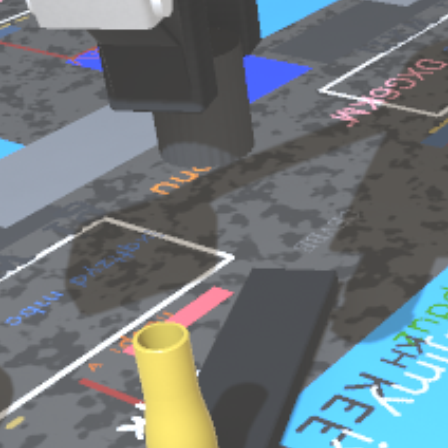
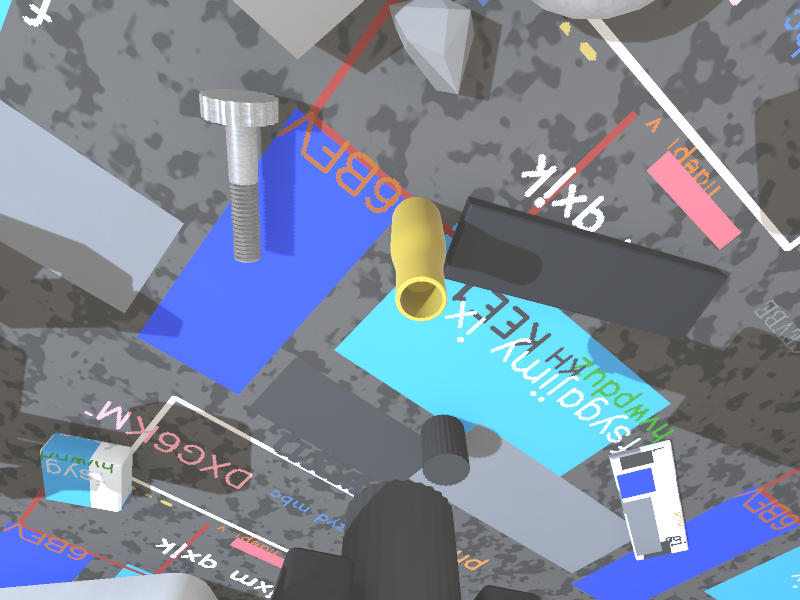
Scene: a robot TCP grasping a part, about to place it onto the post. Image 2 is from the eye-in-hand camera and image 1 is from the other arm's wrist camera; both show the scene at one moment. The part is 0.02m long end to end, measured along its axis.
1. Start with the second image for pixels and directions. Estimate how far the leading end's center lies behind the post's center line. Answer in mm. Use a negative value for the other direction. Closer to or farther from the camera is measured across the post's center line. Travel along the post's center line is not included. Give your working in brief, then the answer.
The second image: leading end at (399, 515), post at (421, 300)
The first image: leading end at (207, 148), post at (160, 336)
Let g be the gap along the axis, d the offset away from the second image's camera, and s the offset to the right in the second image
s ≈ -5.0 mm
In the second image it looks 35.0 mm out along the axis: 0.51 g + 0.86 d + 0.04 s = 35.0
In the first image it looks 32.6 mm out along the axis: 0.85 g - 0.06 d + 0.52 s = 32.6
Solving: g = 42.5 mm, d = 15.7 mm
=> 15.7
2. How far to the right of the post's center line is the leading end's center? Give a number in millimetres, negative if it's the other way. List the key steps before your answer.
Leading end at (399, 515), post at (421, 300)
Gap along the axis ≈ 42.6 mm
Pushed straight on, it lands at (400, 357)
Its miss has a component of 21.7 px to the left
Scale that way ≈ 4.32 px/mm
Offset = 21.7 / 4.32 = 5.0 mm
=> -5.0
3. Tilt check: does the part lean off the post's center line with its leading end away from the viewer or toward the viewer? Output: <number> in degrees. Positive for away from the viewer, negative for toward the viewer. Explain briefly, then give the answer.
If it were straight, the part would be seen about 55° from end-on
It's seen about 55° from end-on
Its tail end leans 55 - 55 = 0°
=> 0
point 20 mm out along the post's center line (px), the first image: (143, 251)
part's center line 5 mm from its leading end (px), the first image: (203, 122)
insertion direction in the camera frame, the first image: [0.04, 0.82, 0.57]
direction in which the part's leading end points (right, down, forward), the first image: [0.04, 0.82, 0.57]
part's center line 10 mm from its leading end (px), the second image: (399, 576)
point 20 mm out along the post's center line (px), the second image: (424, 354)
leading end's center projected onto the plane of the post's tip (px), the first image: (237, 339)
